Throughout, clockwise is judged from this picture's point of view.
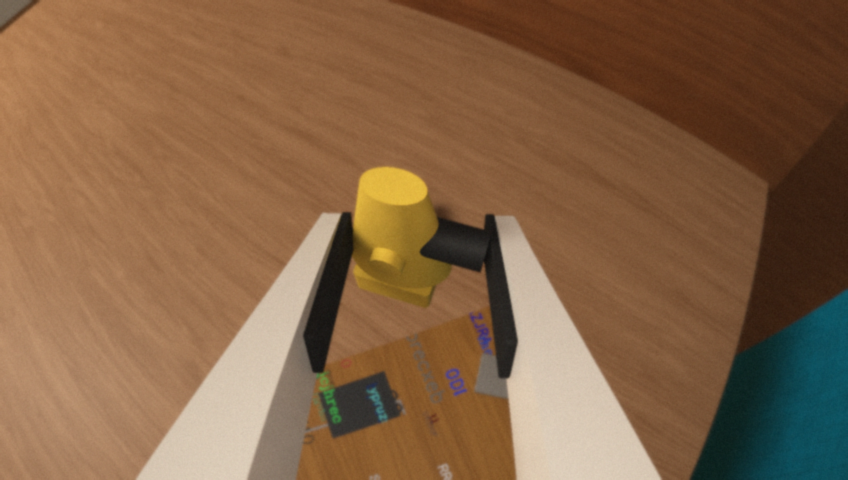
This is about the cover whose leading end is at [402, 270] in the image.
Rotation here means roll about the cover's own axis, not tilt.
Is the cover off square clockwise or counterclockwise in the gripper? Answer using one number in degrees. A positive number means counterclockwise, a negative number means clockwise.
-16.1
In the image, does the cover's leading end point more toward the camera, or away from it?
away
